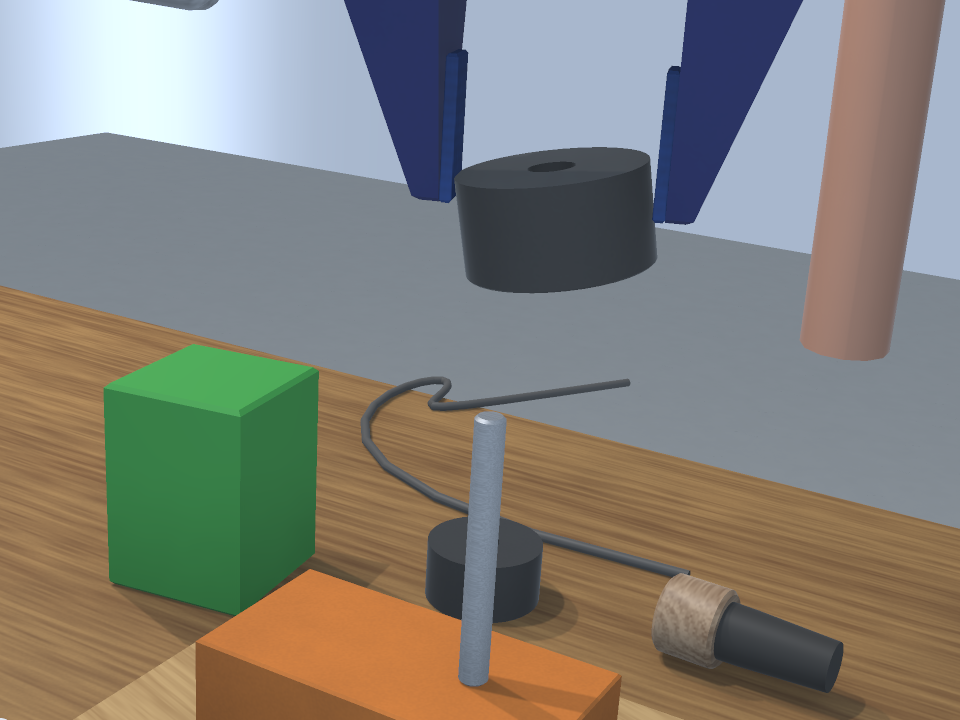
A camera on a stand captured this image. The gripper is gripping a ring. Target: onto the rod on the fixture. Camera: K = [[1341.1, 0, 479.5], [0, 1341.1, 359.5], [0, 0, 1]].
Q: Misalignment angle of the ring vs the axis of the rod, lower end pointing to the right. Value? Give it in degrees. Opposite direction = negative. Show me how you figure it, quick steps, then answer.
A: Lower end at (561, 265)
10 mm back along its center line: (555, 206)
If it were straight, that would be at (565, 206)
The difference has a component of 10.5 px to the left
At about 6.17 px/mm, that's 10.5 / 6.17 = 1.7 mm
Its back end leans asin(1.7 / 10) = 10° that way, so its lower end points to the right
=> 10
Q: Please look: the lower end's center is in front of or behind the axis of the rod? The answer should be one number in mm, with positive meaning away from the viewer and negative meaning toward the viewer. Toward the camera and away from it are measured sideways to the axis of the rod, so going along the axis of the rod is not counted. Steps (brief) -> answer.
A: Lower end at (561, 265), rod at (490, 415)
Gap along the axis ≈ 40.2 mm
Pushed straight on, it lands at (542, 489)
Its miss has a component of 69.1 px toward the viewer
Scale that way ≈ 2.03 px/mm
Offset = 69.1 / 2.03 = 34.0 mm
=> -34.0
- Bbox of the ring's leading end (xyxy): [466, 241, 657, 293]
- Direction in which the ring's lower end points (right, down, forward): [0.11, 0.94, 0.31]
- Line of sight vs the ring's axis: 75°
